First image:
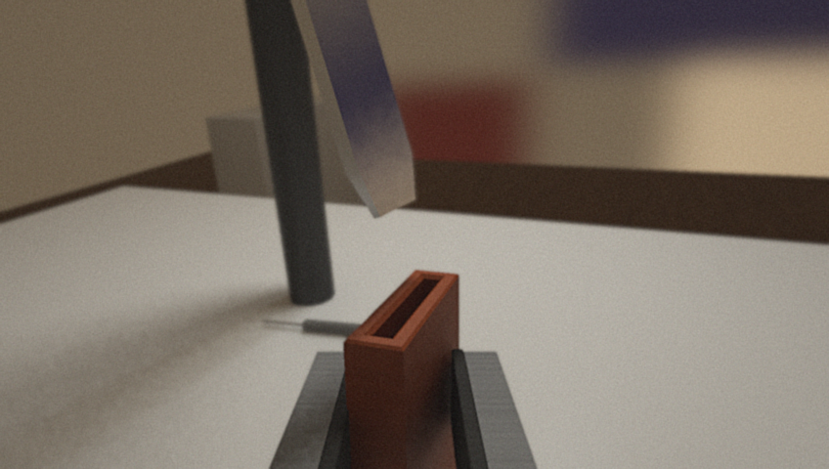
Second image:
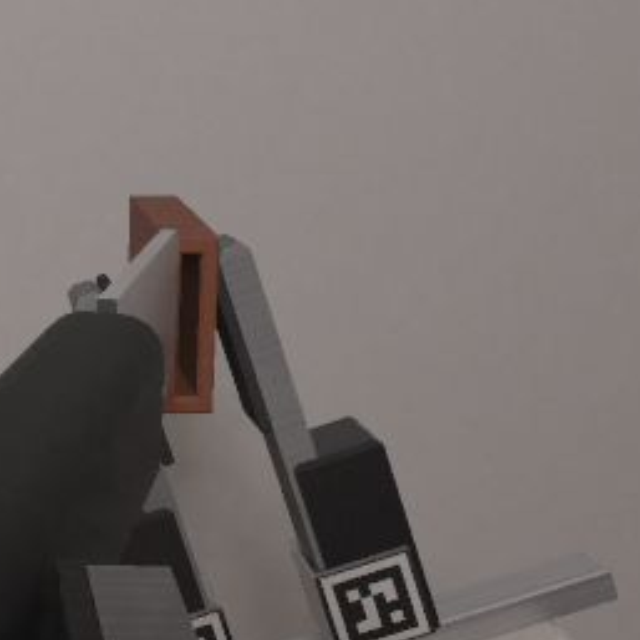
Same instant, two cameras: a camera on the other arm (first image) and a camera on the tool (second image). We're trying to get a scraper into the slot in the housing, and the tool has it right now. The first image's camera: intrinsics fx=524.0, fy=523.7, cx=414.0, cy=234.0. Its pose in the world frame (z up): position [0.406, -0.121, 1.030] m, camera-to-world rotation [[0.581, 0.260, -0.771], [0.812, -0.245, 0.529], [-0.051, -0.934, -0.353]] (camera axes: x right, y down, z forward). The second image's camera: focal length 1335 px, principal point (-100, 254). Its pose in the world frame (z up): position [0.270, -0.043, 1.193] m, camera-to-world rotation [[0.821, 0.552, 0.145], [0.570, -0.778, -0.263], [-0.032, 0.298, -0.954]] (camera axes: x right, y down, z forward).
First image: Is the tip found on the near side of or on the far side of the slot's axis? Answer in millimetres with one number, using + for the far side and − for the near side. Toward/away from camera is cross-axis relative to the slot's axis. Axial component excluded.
9

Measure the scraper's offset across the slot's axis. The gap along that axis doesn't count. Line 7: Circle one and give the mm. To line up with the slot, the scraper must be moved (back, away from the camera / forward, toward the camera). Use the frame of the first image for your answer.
Forward, toward the camera, 9 mm

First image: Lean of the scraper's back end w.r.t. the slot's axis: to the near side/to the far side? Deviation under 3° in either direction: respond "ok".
far side

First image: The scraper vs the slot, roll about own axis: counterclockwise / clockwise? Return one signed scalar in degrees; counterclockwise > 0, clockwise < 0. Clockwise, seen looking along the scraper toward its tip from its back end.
-1

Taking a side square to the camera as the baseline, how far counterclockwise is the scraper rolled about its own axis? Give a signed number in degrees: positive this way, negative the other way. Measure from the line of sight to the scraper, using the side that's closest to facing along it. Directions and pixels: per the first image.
-24

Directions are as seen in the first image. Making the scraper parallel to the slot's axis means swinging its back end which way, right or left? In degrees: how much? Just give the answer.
right, 15°

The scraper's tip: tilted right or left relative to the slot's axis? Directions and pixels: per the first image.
right
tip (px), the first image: (396, 208)
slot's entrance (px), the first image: (409, 301)
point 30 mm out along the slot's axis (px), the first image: (405, 102)
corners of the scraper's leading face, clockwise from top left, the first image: (374, 218), (410, 200), (415, 199), (380, 217)
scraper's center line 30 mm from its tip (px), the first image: (341, 26)
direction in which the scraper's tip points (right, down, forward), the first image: [0.29, 0.95, 0.14]
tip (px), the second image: (173, 296)
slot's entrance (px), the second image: (189, 327)
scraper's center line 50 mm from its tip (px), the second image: (115, 382)
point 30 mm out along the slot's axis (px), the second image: (229, 384)
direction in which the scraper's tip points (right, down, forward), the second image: [0.32, -0.17, 0.93]
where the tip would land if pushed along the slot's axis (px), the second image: (160, 277)
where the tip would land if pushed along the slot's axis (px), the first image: (398, 280)
